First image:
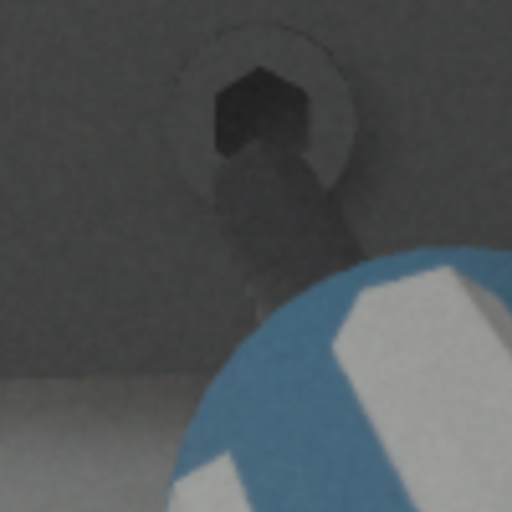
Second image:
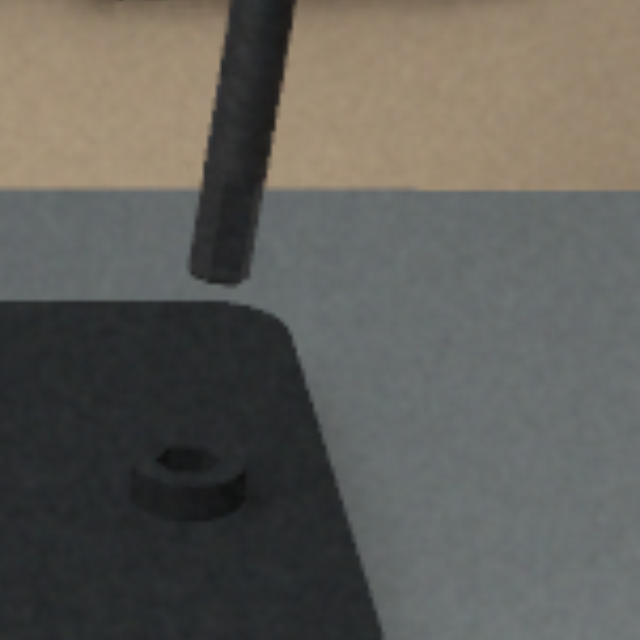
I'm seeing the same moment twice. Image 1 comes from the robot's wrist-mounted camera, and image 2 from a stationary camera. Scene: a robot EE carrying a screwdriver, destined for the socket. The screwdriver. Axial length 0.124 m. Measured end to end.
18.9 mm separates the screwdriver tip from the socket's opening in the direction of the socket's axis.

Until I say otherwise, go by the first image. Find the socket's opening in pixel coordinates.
(262, 121)
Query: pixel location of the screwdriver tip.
(261, 191)
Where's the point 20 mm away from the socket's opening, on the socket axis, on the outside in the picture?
(262, 157)
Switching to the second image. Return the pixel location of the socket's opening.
(188, 459)
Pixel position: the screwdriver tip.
(217, 278)
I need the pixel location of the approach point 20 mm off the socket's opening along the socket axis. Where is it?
(197, 266)
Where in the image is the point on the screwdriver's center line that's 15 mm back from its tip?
(243, 122)
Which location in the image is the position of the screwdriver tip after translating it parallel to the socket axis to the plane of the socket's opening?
(208, 460)
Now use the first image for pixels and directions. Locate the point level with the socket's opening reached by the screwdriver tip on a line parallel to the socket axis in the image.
(260, 154)
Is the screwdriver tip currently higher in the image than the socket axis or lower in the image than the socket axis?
lower
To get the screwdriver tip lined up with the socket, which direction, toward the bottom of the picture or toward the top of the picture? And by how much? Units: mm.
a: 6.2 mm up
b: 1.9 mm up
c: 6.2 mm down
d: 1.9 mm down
b
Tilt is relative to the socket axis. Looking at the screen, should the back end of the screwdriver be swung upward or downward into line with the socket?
upward
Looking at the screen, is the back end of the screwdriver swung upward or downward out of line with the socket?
downward
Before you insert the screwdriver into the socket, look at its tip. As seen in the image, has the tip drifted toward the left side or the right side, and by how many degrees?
The left side, 7 degrees
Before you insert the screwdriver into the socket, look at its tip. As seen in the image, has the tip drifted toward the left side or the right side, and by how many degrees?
The left side, 7 degrees
